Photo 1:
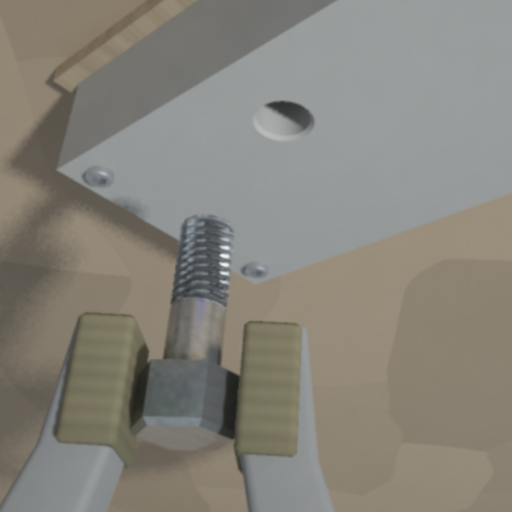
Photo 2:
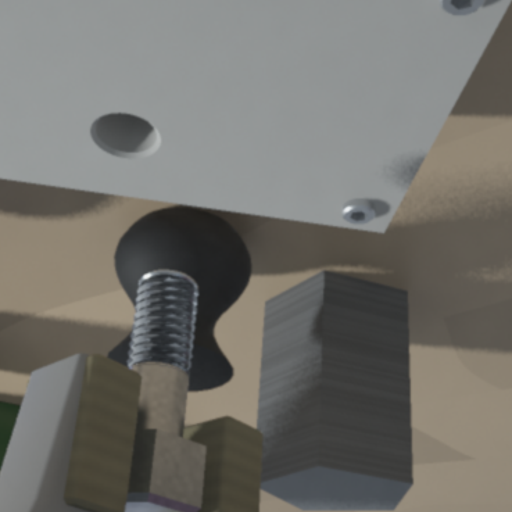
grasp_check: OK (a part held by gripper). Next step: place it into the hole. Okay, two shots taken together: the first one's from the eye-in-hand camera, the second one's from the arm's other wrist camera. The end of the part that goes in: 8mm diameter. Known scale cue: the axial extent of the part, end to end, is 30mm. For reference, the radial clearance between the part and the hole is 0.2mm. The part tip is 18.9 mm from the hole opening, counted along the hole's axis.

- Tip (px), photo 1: [208, 227]
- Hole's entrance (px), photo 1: [283, 121]
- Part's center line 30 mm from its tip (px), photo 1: [183, 434]
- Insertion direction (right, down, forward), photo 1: [0.07, -0.85, 0.52]
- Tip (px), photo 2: [168, 284]
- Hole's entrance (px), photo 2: [125, 136]
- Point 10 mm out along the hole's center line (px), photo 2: [114, 196]
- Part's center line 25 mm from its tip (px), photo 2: [146, 469]
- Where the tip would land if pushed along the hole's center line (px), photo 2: [184, 169]
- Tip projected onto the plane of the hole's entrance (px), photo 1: [220, 125]

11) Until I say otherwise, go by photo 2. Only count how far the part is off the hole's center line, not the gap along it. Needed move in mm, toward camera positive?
5 mm

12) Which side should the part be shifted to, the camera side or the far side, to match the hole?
The camera side, 5 mm.

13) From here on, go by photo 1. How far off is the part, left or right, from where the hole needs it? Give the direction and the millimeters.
10 mm left

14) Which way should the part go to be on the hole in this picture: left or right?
right
